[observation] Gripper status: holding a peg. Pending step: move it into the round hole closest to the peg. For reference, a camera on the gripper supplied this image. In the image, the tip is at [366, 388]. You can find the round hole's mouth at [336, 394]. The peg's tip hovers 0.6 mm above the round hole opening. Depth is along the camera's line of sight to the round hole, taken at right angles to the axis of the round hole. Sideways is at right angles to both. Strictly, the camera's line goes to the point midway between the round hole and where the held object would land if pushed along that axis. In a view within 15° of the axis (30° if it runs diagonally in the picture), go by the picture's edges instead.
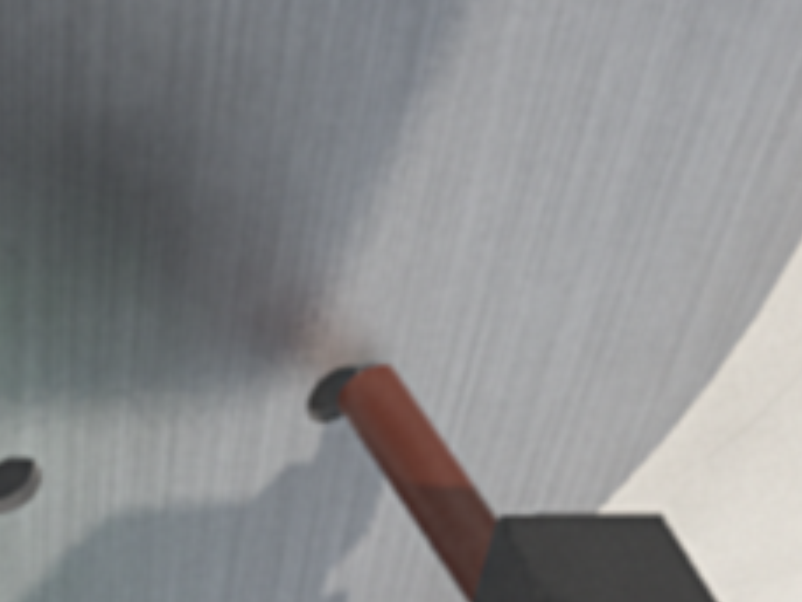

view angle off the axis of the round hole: 50°
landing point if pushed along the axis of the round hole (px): [363, 384]

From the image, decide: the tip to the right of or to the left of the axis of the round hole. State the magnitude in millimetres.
right, 2.0 mm

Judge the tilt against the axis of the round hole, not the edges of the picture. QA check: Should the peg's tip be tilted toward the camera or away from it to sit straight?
The tip should be tilted 8° away from the camera.
